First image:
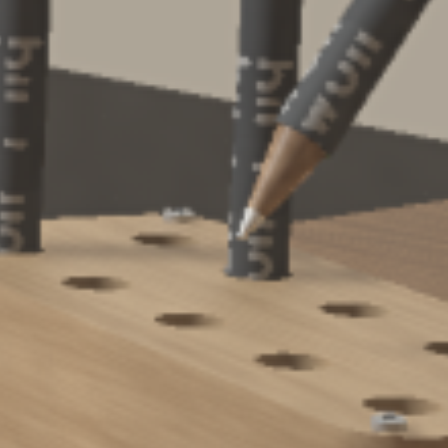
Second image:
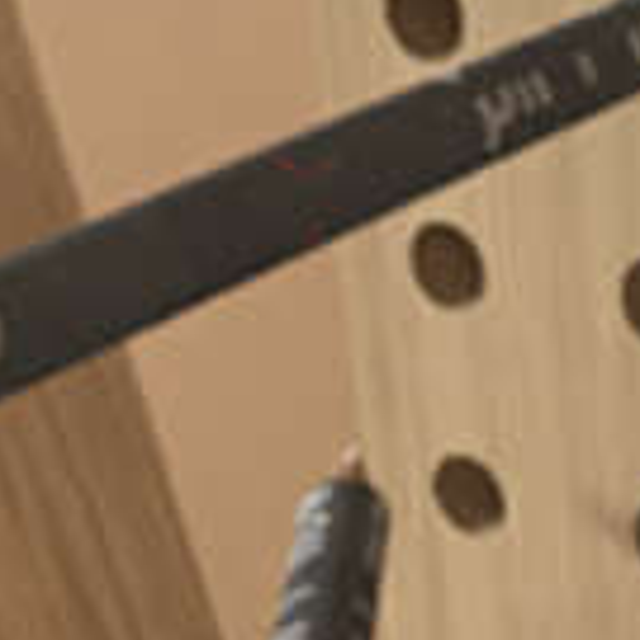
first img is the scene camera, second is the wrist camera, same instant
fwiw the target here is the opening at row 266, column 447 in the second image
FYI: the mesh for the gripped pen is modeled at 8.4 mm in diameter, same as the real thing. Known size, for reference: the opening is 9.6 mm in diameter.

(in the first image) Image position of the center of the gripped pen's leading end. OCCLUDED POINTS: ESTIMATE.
[240, 237]

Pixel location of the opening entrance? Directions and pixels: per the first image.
[190, 320]

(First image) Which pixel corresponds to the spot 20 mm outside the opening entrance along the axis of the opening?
[198, 168]

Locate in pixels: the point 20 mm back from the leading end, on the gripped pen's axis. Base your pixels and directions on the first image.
[324, 105]

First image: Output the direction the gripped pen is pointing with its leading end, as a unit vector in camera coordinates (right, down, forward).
[-0.54, 0.83, -0.15]

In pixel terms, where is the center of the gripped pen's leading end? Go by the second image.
[357, 452]

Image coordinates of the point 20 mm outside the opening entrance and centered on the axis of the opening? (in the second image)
[318, 333]

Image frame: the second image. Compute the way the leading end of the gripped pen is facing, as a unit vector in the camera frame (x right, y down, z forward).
[-0.02, -0.48, 0.88]

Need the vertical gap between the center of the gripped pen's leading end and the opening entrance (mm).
13.8 mm

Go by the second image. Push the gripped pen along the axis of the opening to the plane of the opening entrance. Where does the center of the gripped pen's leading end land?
[442, 402]

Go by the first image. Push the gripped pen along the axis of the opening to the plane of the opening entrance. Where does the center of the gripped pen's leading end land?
[234, 345]

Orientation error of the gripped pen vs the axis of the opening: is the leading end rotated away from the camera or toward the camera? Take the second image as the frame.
Away

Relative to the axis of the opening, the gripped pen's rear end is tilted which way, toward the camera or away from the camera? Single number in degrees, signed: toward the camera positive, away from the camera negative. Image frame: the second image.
30

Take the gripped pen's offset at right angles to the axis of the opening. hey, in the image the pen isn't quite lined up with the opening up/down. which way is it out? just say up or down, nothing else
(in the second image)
down

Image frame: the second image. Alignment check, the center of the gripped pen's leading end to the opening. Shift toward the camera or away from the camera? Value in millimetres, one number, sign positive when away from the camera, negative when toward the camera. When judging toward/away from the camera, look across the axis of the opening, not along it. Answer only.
-9.8

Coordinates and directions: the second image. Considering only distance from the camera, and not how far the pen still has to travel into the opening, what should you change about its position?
Move it closer to the camera

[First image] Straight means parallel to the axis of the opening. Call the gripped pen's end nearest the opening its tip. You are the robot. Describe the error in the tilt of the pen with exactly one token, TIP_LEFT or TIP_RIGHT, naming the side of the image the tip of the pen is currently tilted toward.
TIP_LEFT
